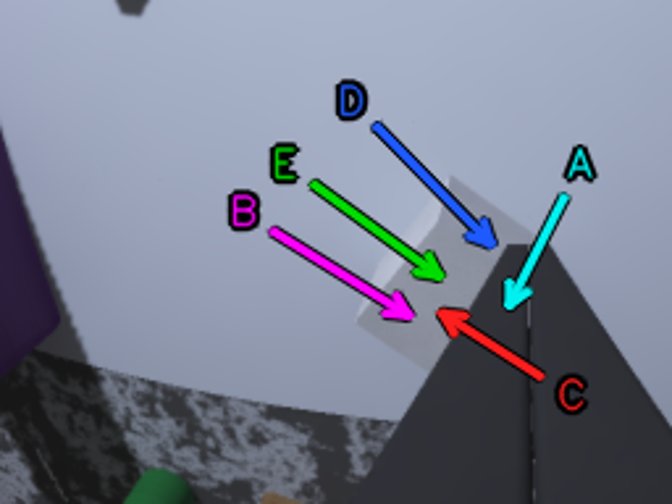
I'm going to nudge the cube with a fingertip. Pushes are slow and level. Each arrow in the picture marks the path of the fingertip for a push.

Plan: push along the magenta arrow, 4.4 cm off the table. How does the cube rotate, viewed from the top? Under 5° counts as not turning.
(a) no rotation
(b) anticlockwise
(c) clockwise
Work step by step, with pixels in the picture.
The push goes from (273, 231) to (408, 315).
In the picture, it goes mostly right.
The center of mass is at (459, 283). Projected to the push's height, it's at (455, 307).
The push's line passes below the center of mass.
Pushing right, below the center of mass, turns it counterclockwise.
Answer: b
